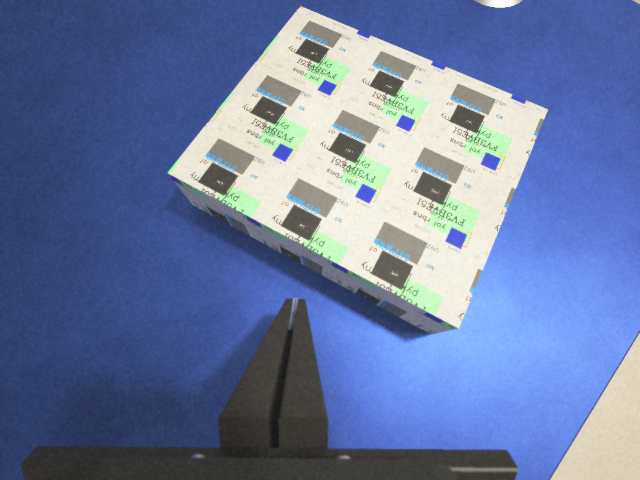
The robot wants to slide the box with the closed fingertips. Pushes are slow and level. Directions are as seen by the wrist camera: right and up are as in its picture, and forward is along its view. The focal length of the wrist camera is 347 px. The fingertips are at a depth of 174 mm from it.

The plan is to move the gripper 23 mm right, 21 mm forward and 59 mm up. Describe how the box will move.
It slides along with almost no turn.
